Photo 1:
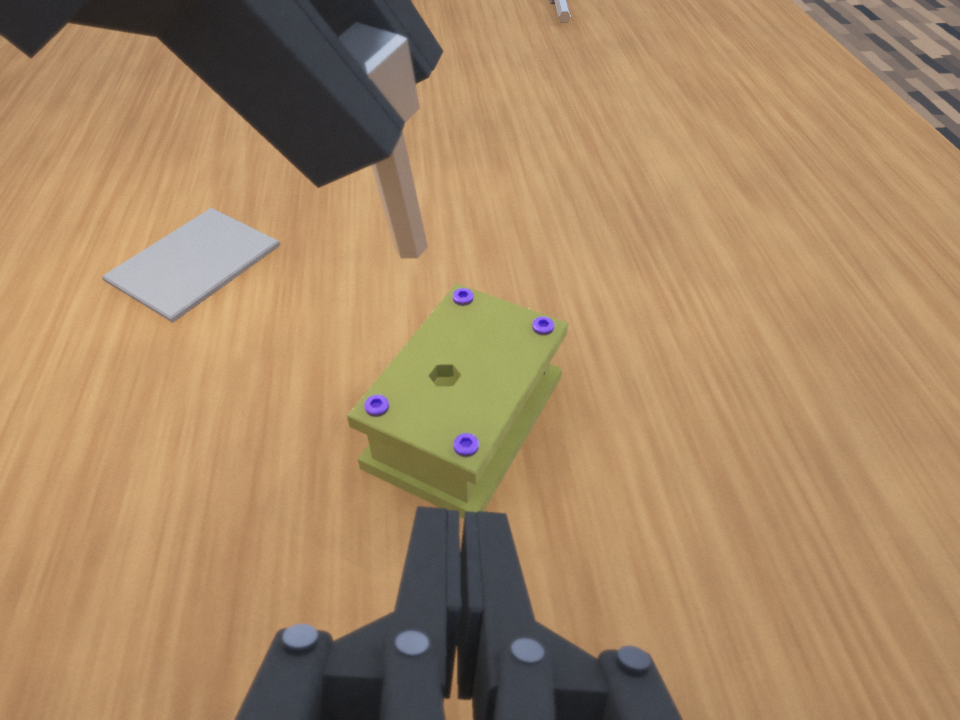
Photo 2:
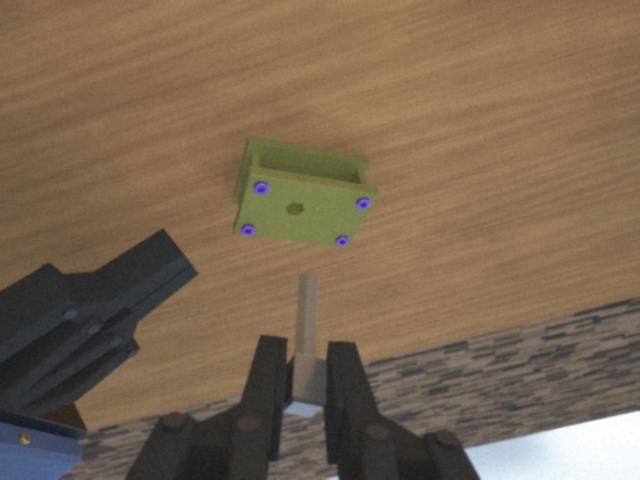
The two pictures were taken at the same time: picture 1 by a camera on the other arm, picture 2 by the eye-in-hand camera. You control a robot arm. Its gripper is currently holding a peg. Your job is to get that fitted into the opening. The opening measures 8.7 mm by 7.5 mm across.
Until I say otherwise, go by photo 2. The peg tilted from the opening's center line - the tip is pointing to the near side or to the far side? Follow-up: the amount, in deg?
4° to the far side
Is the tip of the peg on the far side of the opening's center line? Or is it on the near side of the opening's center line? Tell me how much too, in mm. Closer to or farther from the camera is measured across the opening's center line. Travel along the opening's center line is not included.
6.0 mm to the near side
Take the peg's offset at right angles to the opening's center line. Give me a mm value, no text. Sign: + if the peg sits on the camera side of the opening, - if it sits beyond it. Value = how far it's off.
6.0
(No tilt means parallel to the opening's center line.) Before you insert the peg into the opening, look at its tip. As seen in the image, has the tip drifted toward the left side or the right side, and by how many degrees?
The right side, 9 degrees
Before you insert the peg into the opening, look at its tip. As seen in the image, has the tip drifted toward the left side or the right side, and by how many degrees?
The right side, 9 degrees
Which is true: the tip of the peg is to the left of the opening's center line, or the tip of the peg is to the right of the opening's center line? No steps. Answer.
Right
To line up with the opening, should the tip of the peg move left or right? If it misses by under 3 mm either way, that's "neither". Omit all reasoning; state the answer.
neither
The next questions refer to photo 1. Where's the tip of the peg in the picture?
[411, 248]
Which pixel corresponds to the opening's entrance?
[444, 375]
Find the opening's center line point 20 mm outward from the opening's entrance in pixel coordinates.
[441, 321]
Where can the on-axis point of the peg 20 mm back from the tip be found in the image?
[393, 177]
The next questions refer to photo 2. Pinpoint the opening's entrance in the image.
[295, 209]
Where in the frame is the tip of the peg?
[308, 278]
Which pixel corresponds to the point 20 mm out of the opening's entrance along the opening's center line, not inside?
[300, 244]
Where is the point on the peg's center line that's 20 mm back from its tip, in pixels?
[306, 325]
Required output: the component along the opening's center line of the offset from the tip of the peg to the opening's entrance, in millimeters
40.6
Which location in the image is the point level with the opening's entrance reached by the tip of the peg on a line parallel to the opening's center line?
[297, 198]
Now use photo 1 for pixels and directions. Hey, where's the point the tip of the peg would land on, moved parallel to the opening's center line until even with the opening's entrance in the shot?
[422, 369]
